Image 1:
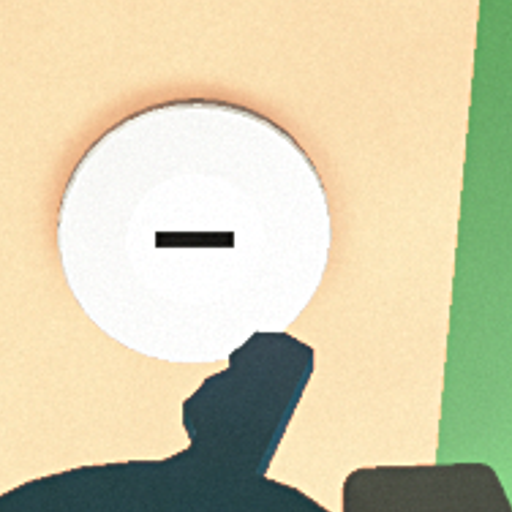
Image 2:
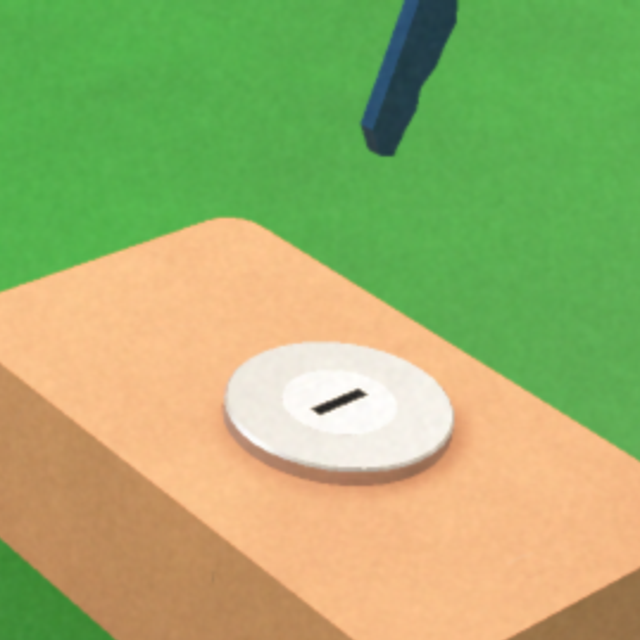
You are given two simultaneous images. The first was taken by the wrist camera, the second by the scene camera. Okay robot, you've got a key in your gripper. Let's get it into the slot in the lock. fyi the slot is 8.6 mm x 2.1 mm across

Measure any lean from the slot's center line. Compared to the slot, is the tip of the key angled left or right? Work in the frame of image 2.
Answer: Left.

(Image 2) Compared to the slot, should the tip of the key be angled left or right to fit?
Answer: Right.

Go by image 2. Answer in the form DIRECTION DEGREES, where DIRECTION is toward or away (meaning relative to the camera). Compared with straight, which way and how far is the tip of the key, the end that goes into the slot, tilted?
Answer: toward 12

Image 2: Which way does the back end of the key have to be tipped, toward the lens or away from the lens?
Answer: Toward the lens

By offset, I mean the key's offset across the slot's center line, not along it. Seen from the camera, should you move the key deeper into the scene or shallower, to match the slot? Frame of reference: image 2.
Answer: Deeper

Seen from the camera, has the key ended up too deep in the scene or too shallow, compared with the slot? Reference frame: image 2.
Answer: Too shallow

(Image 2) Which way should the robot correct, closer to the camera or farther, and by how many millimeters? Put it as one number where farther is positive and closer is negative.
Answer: +6.4 mm
